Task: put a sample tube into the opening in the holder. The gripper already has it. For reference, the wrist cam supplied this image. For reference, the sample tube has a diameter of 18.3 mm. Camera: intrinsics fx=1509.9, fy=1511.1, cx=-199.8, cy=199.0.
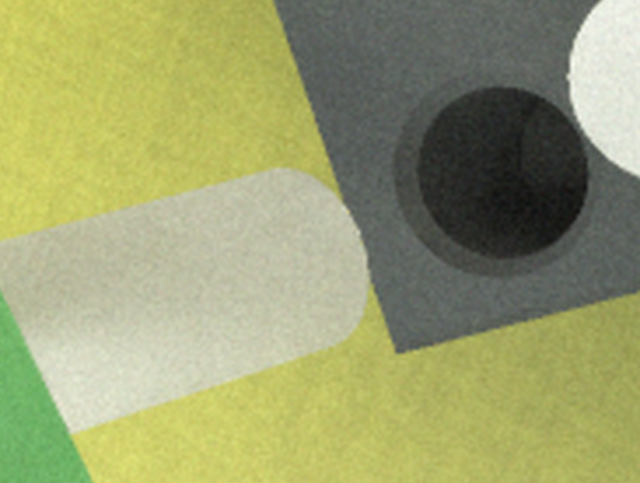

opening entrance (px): x=490, y=174
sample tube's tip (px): x=303, y=256
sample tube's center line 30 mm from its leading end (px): x=57, y=330
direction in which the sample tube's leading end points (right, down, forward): [0.88, -0.21, 0.42]
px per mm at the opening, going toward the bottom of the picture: 8.8
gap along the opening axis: 38.0 mm
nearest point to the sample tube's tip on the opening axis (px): x=302, y=208
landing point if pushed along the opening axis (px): x=491, y=216
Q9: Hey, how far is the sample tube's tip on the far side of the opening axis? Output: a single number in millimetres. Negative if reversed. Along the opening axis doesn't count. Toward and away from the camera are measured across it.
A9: 1.1
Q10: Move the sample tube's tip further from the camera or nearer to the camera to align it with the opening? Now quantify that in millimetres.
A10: nearer, 1.1 mm
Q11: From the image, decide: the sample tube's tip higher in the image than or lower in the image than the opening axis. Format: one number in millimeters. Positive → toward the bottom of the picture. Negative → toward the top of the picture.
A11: 4.7
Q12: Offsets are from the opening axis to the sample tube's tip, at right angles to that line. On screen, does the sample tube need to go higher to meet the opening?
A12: Yes
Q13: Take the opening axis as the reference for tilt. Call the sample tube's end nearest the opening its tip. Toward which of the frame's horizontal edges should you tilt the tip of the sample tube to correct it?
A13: Toward the bottom edge
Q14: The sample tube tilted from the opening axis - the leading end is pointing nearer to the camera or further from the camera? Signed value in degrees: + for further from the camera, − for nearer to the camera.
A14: -14
